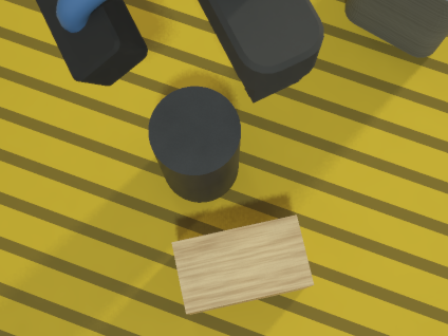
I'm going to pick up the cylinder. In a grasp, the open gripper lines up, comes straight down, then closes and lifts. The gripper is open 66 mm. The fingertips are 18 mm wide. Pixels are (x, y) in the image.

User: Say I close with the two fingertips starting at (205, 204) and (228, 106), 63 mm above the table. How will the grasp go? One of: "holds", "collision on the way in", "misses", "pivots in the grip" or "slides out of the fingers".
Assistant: holds
